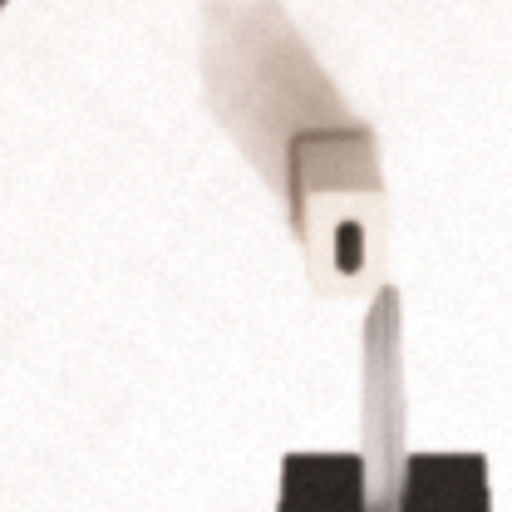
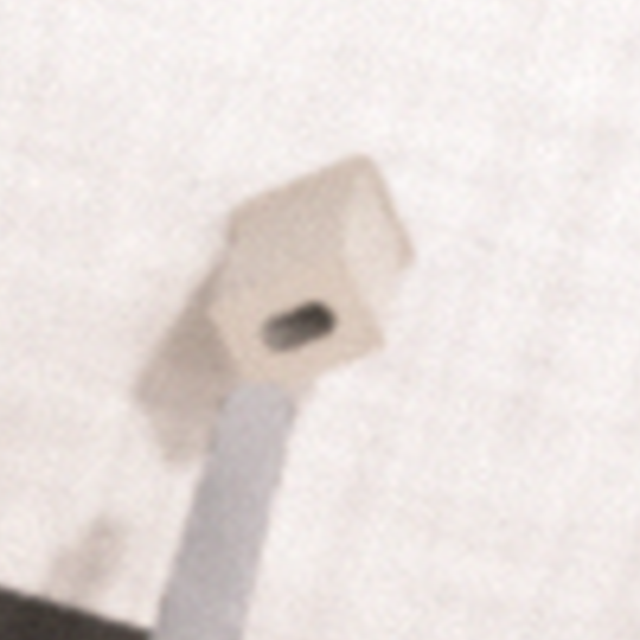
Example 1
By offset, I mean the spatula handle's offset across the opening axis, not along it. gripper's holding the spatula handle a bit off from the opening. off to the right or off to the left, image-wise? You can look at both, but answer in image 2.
to the left

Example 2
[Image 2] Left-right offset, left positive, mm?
1.9 mm

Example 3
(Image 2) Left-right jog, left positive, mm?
-1.9 mm

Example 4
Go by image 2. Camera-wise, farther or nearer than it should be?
Nearer

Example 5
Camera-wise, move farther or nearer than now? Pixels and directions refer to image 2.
Farther

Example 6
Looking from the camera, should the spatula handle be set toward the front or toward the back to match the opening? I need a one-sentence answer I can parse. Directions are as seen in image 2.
It should be set toward the back.

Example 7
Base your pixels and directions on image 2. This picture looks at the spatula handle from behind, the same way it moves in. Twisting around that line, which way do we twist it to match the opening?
Counterclockwise.

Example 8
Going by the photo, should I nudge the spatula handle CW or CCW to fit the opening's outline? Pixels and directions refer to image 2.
Nudge it 27.4° CCW.

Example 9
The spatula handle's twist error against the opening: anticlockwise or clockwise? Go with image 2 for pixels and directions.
The twist error is clockwise.

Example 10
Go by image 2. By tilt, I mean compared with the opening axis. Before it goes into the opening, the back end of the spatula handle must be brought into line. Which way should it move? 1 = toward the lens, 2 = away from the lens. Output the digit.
1

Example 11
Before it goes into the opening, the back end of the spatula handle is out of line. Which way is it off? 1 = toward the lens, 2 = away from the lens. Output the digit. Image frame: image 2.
2
